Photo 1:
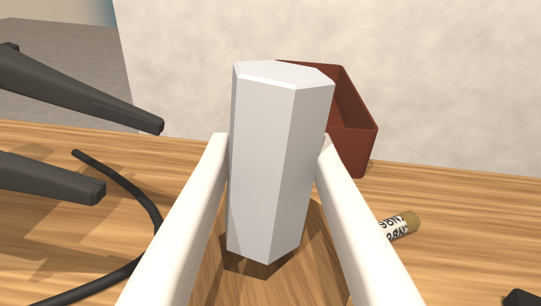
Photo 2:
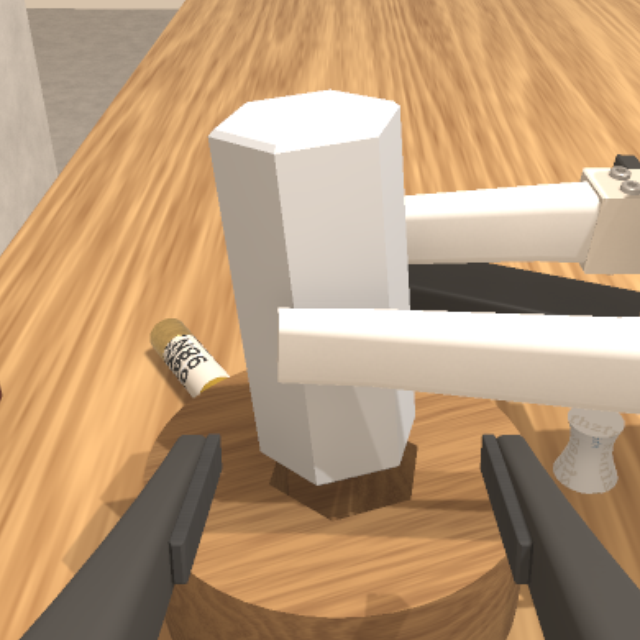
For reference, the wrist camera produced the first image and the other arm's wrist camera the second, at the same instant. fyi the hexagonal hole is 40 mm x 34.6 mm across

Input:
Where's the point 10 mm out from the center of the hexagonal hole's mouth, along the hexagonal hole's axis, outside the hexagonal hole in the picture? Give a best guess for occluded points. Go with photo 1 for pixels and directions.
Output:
(256, 232)
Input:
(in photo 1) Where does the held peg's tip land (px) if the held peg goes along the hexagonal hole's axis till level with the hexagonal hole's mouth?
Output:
(259, 243)
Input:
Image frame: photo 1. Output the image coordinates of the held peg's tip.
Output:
(260, 234)
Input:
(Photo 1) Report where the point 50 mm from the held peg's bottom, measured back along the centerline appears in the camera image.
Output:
(272, 144)
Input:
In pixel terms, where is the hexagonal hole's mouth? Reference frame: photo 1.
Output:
(255, 245)
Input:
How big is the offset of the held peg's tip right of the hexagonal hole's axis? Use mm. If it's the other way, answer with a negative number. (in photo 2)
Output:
-1
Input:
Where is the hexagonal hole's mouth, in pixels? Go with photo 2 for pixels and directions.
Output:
(345, 464)
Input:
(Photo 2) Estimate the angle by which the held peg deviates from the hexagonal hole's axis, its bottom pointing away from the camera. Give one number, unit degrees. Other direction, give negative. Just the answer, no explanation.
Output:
-2
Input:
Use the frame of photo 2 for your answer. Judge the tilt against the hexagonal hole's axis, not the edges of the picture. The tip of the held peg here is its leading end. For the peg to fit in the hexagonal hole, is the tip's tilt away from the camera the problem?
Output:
No
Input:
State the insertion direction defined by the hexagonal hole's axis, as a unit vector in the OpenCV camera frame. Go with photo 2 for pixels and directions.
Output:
[-0.01, 0.84, 0.55]
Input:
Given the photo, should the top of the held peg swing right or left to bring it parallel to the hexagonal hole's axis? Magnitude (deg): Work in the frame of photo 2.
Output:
right, 5°
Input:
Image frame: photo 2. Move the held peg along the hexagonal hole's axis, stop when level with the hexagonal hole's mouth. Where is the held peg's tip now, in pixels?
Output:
(339, 459)
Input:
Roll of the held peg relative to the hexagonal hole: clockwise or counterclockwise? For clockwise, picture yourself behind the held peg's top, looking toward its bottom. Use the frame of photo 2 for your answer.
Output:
clockwise
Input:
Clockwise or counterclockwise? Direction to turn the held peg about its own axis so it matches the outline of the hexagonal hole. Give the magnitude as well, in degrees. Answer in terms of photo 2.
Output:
counterclockwise, 6°
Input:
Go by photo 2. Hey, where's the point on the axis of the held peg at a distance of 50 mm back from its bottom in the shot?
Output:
(320, 253)
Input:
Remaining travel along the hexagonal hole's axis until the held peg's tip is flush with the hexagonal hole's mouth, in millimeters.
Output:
7 mm
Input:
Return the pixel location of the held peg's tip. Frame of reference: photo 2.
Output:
(339, 437)
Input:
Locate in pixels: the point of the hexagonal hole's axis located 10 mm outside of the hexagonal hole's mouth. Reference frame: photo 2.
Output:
(345, 433)
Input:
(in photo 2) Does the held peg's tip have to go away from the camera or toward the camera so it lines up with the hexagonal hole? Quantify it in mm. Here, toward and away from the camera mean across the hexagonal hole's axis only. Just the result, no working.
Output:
toward, 2 mm
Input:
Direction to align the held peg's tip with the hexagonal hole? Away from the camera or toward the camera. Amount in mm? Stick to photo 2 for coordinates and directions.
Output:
toward, 2 mm
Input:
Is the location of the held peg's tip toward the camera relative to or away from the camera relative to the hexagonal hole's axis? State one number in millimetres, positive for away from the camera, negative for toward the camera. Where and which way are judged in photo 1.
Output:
+1
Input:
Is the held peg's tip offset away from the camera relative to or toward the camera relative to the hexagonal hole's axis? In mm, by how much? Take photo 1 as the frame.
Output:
away, 1 mm
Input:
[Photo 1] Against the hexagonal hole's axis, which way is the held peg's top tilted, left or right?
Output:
right
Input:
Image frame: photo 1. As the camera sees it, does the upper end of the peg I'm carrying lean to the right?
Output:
Yes
